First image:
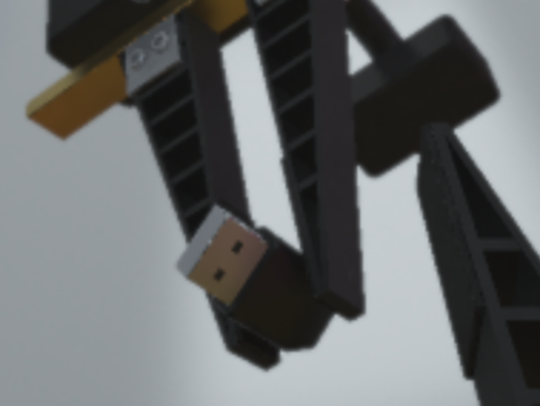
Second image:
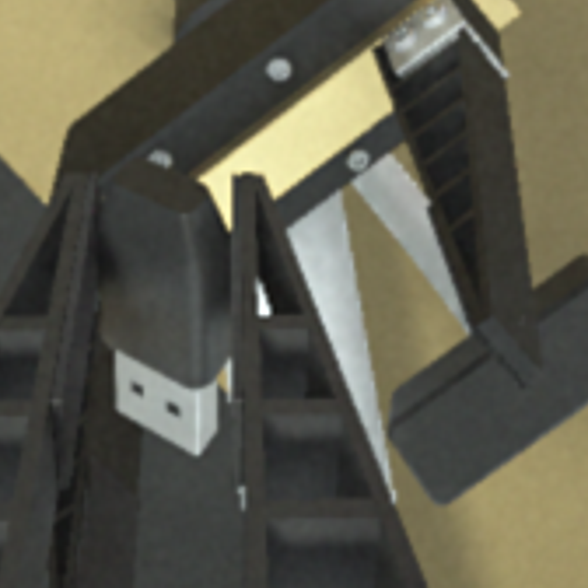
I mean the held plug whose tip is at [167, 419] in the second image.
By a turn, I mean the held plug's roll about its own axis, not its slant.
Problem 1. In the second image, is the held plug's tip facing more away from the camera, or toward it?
Away

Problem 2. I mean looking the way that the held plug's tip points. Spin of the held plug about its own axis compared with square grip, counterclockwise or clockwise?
Clockwise

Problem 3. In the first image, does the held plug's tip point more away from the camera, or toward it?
Toward

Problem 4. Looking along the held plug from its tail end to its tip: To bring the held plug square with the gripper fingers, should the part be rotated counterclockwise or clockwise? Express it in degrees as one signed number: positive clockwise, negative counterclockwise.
-32

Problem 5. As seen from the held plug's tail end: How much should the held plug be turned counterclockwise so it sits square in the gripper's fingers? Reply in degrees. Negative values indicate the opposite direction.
32

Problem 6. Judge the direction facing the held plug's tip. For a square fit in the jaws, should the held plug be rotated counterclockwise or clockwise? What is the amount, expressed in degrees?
Clockwise, 32°
